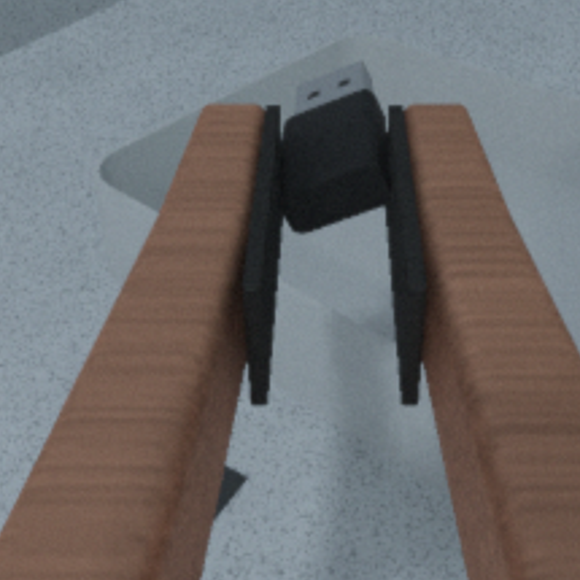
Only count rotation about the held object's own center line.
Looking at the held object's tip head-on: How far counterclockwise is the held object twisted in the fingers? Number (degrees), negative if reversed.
-24

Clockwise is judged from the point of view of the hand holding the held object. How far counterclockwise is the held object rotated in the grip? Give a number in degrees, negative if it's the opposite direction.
24
